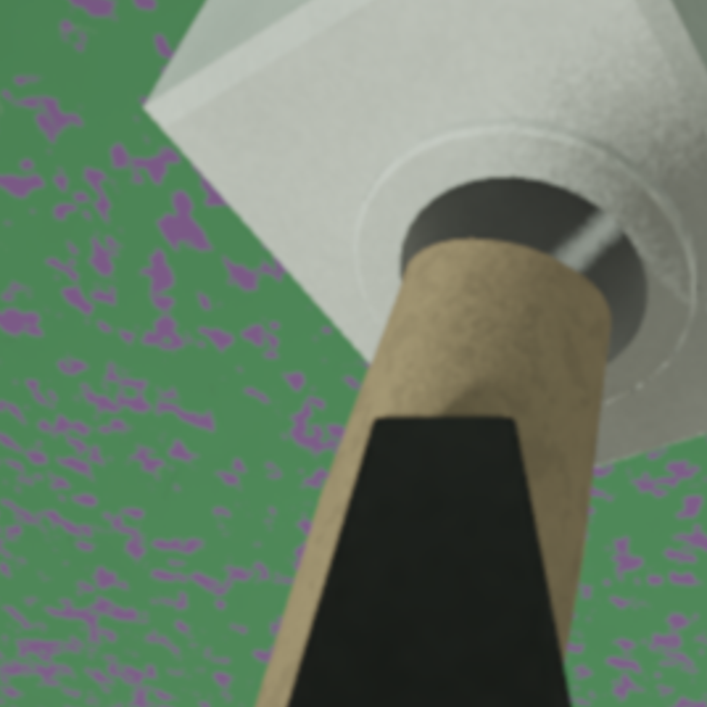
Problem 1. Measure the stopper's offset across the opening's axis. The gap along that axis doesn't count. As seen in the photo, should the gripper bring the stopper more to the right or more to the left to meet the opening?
It should bring it more to the right.
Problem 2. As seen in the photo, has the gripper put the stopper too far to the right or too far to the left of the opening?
It has put it too far to the left.
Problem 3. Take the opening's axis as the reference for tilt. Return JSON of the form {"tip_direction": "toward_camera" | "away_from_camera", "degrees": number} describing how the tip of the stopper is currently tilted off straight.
{"tip_direction": "toward_camera", "degrees": 18}
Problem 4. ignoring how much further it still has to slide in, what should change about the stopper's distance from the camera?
make it farther
